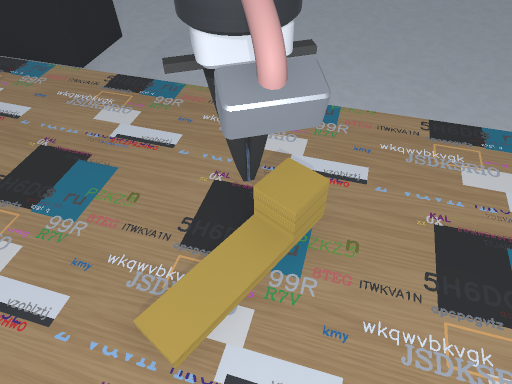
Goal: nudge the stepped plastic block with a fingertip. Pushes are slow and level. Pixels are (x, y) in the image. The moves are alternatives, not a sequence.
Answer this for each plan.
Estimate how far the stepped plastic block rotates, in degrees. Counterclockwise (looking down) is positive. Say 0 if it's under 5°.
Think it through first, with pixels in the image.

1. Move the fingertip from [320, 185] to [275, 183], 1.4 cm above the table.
Center of mass: [264, 231]
Looking along the push, its line passes 5.2 cm right of the center of mass.
Pushing on the right turns it counterclockwise.
Answer: 19

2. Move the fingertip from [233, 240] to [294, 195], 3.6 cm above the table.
Center of mass: [264, 231]
Looking along the push, its line passes 0.3 cm right of the center of mass.
That leaves almost no lever to turn it.
Answer: 0

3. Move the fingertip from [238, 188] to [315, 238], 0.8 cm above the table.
Center of mass: [264, 231]
Looking along the push, its line passes 2.5 cm left of the center of mass.
Pushing on the left turns it clockwise.
Answer: -44

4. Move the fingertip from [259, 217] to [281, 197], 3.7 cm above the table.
Center of mass: [264, 231]
Looking along the push, its line passes 0.1 cm right of the center of mass.
That leaves almost no lever to turn it.
Answer: 0

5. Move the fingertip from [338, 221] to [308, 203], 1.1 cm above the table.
Center of mass: [264, 231]
Looking along the push, its line passes 4.7 cm right of the center of mass.
Pushing on the right turns it counterclockwise.
Answer: 18
